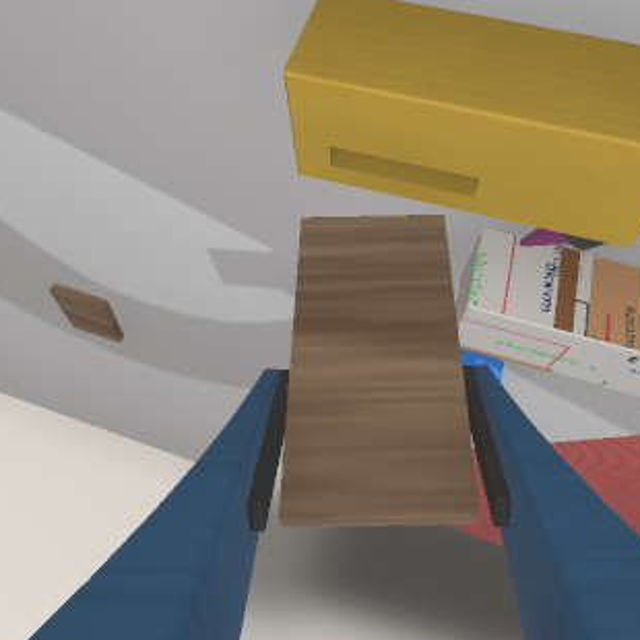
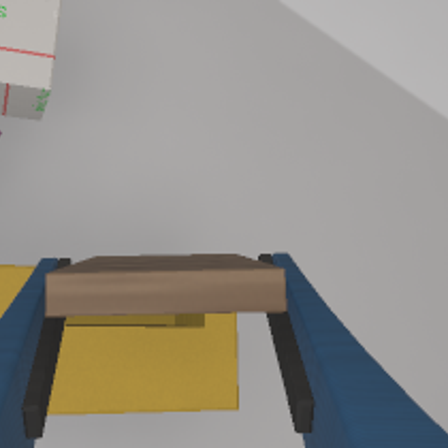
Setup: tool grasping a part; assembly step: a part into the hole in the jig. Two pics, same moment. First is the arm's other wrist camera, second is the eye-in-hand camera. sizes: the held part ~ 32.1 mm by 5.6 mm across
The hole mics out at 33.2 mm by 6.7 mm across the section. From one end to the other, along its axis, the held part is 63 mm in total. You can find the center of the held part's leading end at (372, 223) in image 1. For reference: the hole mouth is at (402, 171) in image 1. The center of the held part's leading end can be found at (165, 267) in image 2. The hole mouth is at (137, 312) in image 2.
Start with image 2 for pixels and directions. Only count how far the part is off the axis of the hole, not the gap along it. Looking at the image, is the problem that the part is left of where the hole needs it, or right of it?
It's right of it.

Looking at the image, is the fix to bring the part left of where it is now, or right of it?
The fix is to bring it left.

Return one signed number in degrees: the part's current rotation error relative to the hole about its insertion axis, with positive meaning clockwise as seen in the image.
-3

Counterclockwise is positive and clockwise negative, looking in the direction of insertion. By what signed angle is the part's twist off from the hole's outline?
+3°

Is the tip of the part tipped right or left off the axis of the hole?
right

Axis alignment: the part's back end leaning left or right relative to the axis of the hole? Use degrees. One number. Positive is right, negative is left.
-15

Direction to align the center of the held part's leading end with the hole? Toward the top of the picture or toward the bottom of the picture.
down

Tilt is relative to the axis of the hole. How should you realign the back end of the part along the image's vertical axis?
Tilt it up
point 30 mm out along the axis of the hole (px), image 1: (367, 289)
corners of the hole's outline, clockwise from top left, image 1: (329, 146), (479, 178), (474, 197), (330, 165)
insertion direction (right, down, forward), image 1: [0.25, -0.83, 0.50]
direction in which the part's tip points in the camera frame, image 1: [-0.02, -0.79, 0.61]
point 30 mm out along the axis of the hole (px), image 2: (173, 312)
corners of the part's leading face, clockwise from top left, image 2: (95, 256), (234, 253), (235, 278), (95, 281)
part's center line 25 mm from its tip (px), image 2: (165, 274)
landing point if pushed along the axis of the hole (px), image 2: (155, 269)
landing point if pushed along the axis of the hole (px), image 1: (382, 194)
